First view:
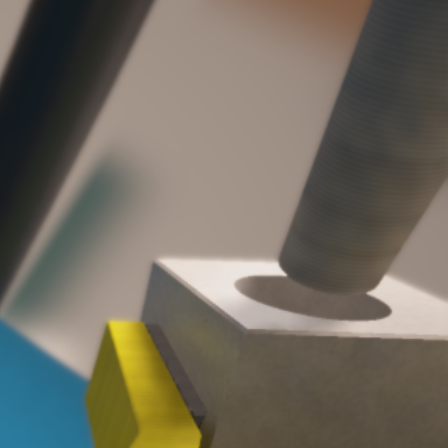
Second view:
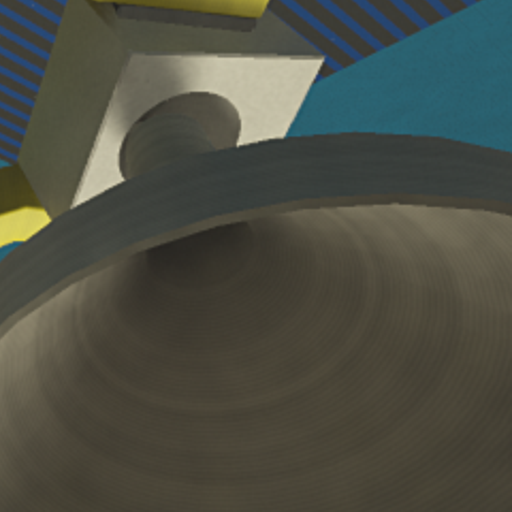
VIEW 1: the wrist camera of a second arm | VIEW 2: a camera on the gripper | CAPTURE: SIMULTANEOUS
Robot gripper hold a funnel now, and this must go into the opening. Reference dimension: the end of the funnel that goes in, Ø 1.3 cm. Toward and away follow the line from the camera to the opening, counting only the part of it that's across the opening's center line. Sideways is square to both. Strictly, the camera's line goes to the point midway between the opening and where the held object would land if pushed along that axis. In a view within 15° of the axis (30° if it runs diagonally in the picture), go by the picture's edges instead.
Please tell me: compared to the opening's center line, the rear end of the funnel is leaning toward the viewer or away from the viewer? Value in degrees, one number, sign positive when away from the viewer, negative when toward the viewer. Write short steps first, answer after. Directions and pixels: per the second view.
Tip at (165, 147)
50 mm back along its center line: (231, 346)
If it were straight, that would be at (358, 389)
The difference has a component of 83.1 px toward the viewer
At about 6.39 px/mm, that's 83.1 / 6.39 = 13.0 mm
Its rear end leans asin(13.0 / 50) = 15° that way, so its tip points away from the viewer
=> -15
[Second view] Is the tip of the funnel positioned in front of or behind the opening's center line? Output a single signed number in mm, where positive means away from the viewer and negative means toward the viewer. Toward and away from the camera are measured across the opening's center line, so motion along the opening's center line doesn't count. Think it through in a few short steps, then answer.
The second view: tip at (165, 147), opening at (178, 145)
The first view: tip at (327, 268), opening at (309, 295)
Let g be the gap along the axis, d the offset away from the second view's camera, and s the offset to the right in the second view
s ≈ -1.5 mm
In the second view it looks -0.8 mm out along the axis: 0.64 g + 0.77 d + 0.01 s = -0.8
In the first view it looks 3.4 mm out along the axis: 0.96 g + 0.26 d + 0.03 s = 3.4
Solving: g = 5.0 mm, d = -5.2 mm
=> -5.2
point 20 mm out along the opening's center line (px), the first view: (365, 128)
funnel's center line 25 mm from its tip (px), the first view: (442, 35)
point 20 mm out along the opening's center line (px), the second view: (240, 220)
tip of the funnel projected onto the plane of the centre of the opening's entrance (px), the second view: (151, 130)
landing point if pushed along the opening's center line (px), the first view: (313, 309)
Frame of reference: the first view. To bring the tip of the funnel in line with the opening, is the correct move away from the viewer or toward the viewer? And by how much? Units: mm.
away, 5.4 mm
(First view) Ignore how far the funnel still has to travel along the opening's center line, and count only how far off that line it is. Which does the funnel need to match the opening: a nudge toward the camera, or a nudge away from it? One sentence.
It needs a nudge away from the camera.
